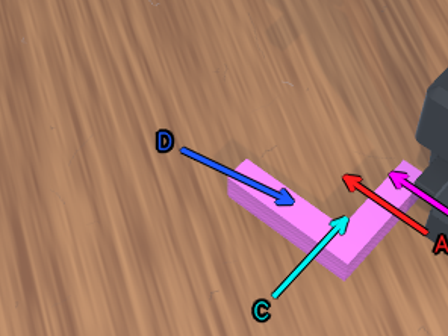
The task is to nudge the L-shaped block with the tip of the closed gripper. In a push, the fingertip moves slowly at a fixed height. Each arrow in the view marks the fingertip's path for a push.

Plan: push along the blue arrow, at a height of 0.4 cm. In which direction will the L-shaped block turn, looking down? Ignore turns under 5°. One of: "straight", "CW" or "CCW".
straight
